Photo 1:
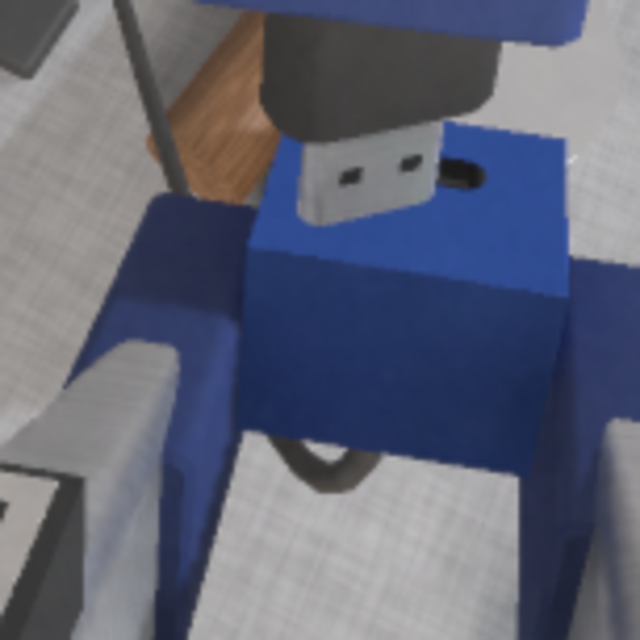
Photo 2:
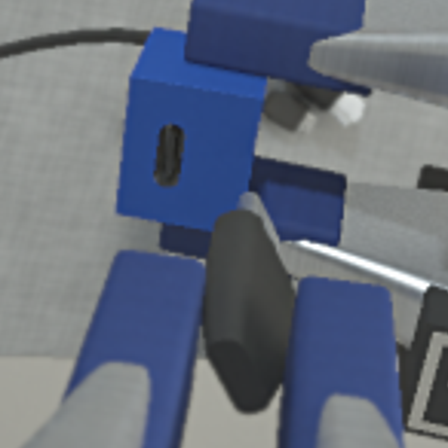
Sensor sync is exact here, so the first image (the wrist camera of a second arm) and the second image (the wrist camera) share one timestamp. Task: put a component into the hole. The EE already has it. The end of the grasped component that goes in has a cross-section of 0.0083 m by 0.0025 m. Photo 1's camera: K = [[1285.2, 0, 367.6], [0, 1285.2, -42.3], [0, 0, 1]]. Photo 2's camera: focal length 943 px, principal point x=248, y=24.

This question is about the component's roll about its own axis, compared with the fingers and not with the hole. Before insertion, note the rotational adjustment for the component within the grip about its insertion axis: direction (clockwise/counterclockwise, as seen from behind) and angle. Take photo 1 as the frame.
Clockwise, 29.7°
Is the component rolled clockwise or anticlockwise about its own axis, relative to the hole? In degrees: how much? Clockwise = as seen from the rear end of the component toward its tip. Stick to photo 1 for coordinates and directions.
anticlockwise, 31.8 deg
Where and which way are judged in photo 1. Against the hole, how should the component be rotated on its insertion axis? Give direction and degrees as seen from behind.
Clockwise 31.8°
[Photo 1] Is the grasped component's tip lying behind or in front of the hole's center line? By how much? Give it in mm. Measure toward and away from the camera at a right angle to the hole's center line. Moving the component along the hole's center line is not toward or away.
in front, 12 mm
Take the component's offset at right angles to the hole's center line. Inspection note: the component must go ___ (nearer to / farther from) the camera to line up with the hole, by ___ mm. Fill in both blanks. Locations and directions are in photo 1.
Farther from, 12 mm
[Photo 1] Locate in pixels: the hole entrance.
x=420, y=168
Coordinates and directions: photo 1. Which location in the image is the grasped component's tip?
x=366, y=203
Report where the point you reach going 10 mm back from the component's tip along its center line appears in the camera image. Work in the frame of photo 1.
x=383, y=56
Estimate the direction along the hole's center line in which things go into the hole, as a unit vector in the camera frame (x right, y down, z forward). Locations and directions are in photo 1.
[-0.09, 0.87, 0.48]
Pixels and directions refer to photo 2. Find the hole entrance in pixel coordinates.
x=169, y=156
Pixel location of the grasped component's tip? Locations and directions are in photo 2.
x=259, y=220
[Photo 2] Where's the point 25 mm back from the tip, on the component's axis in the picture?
x=239, y=371
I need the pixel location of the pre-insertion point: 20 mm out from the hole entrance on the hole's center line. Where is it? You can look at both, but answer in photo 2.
x=137, y=253
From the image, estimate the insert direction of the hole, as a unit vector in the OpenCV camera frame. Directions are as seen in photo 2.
[0.09, -0.37, 0.93]
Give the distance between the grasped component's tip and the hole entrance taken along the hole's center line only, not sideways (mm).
6 mm
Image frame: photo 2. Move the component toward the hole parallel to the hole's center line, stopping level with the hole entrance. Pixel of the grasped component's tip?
x=263, y=192
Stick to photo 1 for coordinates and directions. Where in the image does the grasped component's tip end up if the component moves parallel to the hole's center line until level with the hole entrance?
x=356, y=285
